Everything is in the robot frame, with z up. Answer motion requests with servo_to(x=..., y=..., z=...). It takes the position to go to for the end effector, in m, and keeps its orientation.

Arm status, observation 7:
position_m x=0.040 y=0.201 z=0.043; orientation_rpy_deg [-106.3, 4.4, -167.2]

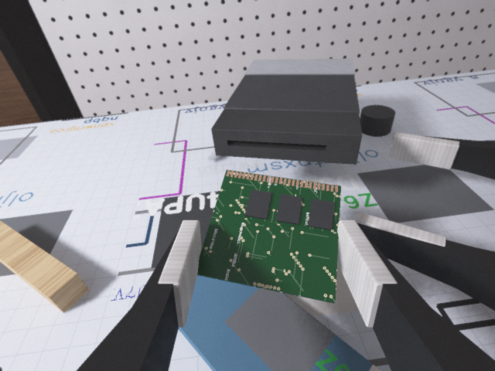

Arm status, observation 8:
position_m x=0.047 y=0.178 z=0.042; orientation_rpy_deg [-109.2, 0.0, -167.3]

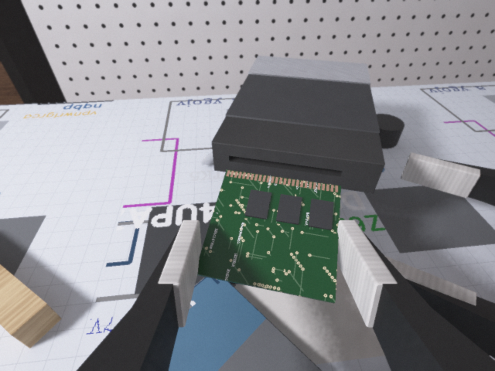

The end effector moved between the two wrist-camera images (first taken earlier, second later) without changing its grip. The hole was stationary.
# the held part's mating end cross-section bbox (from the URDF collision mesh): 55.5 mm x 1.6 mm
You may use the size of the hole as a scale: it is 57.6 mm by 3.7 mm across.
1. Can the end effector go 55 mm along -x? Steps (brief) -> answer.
Now at x=0.047 y=0.178 z=0.042
Move by x=-0.055 y=0.000 z=0.000
x: 0.047 - 0.055 = -0.008
y: 0.178 + 0.000 = 0.178
z: 0.042 + 0.000 = 0.042
So: servo_to(x=-0.008, y=0.178, z=0.042)

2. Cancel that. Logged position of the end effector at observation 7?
x=0.040 y=0.201 z=0.043

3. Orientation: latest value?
[-109.2, 0.0, -167.3]
